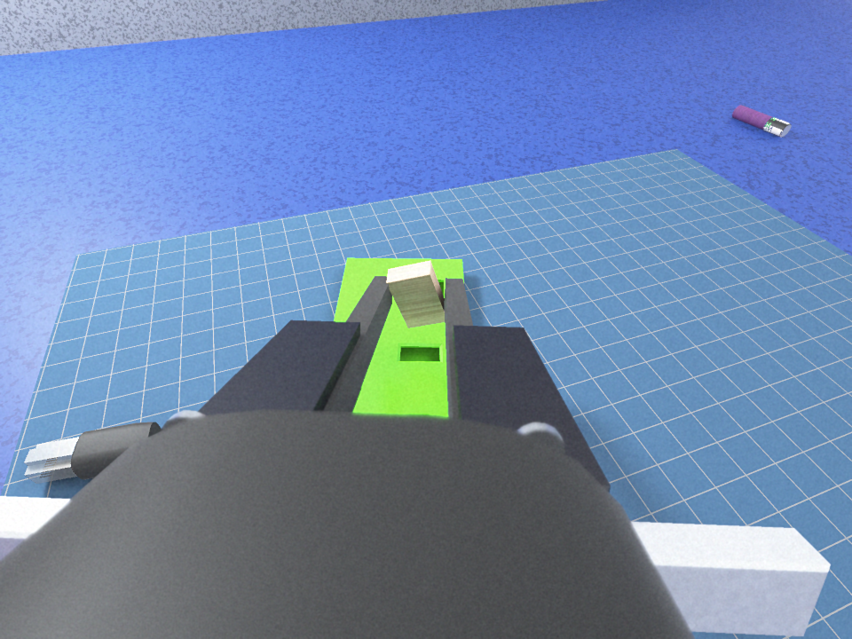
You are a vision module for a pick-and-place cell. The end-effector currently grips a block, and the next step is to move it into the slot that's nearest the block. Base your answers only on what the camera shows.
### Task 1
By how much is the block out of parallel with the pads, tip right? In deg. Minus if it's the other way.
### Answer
+17
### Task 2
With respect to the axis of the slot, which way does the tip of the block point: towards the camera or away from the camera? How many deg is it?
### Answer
1° away
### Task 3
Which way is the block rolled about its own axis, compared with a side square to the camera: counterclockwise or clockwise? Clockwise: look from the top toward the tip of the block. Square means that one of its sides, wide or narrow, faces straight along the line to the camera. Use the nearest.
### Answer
Clockwise
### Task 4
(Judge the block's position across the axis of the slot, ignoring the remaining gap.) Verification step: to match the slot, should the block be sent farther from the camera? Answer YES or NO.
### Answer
NO
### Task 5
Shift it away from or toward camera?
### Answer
Toward
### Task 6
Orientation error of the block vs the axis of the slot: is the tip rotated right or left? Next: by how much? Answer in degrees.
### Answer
17° right
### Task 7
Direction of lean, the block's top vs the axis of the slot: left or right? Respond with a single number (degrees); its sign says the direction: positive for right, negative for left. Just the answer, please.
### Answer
-17
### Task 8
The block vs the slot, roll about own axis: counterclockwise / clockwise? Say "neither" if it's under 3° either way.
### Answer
neither
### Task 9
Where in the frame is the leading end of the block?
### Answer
(428, 318)
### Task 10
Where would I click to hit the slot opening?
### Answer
(420, 352)
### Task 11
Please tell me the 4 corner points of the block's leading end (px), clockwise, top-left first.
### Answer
(409, 314), (447, 307), (447, 321), (408, 328)
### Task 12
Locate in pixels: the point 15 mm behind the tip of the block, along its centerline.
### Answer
(416, 291)
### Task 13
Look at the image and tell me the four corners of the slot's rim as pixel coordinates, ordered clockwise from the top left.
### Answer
(400, 344), (439, 345), (440, 360), (399, 359)
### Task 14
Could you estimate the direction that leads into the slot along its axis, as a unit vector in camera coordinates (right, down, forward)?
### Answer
[-0.01, 0.70, 0.72]
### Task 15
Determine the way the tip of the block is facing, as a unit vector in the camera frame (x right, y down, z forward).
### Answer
[0.28, 0.65, 0.70]
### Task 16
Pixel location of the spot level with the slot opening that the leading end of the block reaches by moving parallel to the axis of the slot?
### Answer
(427, 349)
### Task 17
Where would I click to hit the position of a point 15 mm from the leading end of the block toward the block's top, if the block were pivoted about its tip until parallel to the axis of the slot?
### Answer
(428, 289)
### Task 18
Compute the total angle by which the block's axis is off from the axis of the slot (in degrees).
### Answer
17
